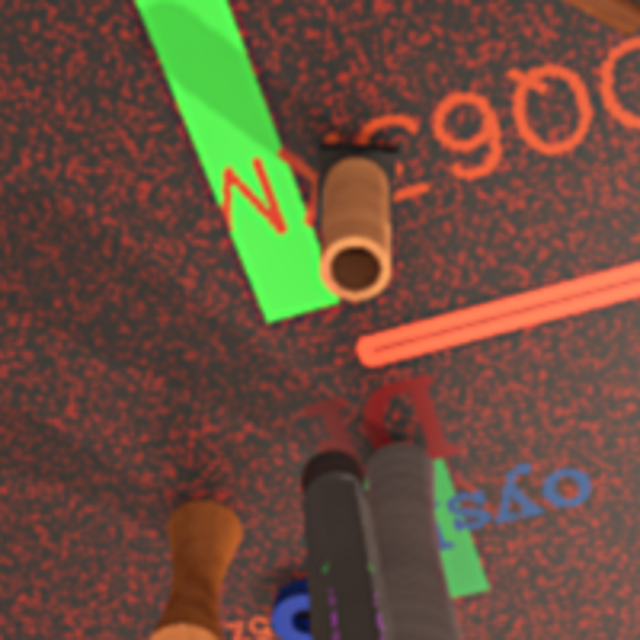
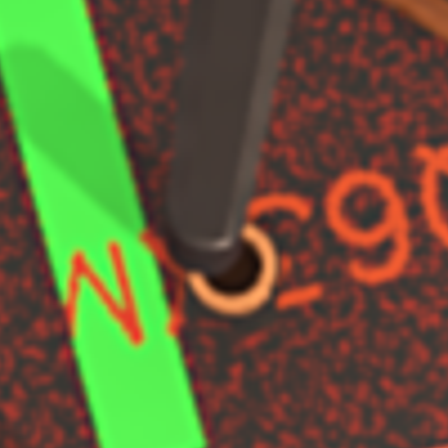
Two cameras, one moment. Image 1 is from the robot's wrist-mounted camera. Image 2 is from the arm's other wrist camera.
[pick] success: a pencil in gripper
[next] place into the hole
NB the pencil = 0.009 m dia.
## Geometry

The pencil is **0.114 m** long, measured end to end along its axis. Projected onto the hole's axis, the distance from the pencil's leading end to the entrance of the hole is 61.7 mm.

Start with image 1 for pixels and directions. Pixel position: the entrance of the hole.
(355, 269)

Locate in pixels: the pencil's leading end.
(332, 477)

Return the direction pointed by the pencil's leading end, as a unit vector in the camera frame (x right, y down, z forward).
[0.03, -0.25, 0.97]

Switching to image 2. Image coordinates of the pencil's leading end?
(202, 242)

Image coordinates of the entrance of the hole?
(231, 265)

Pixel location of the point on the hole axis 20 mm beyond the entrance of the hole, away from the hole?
(230, 259)

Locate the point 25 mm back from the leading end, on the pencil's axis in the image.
(215, 159)

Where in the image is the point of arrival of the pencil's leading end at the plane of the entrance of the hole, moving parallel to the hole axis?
(211, 266)

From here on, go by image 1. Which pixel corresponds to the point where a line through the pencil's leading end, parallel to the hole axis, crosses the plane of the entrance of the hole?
(338, 270)

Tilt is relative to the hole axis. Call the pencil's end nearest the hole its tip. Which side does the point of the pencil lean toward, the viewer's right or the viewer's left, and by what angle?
The viewer's left, 3°

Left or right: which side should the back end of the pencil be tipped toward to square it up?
Left

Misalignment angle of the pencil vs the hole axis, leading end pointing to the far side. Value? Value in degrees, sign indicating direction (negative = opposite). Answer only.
+17

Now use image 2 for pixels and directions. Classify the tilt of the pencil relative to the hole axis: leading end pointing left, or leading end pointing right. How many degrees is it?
4° left
